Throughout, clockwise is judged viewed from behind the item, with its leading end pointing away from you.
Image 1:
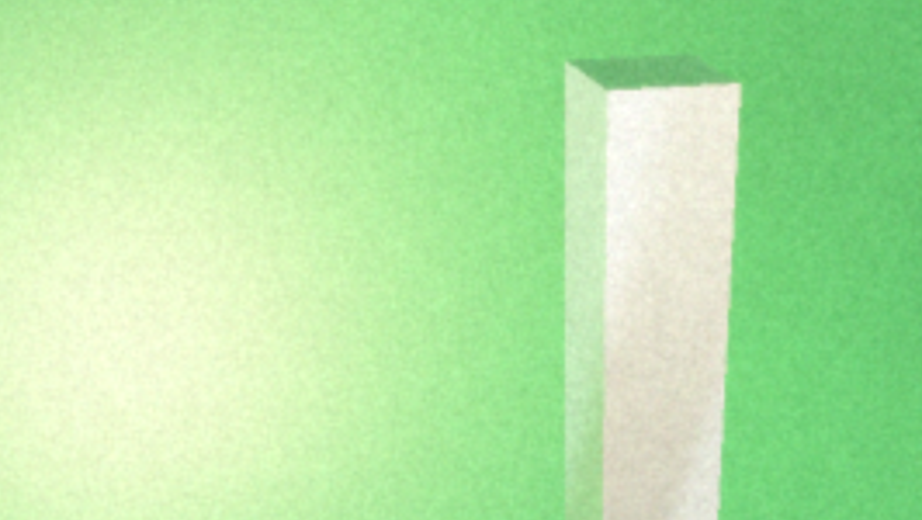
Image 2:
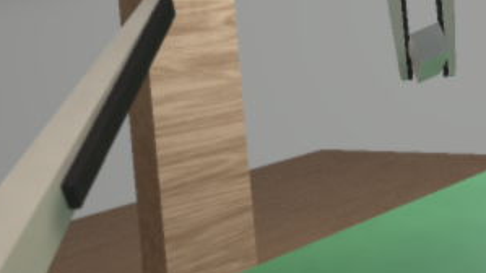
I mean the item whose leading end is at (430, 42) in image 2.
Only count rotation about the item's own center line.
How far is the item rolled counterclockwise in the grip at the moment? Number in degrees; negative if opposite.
-18
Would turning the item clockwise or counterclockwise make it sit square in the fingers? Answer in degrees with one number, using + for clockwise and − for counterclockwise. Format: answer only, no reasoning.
-18
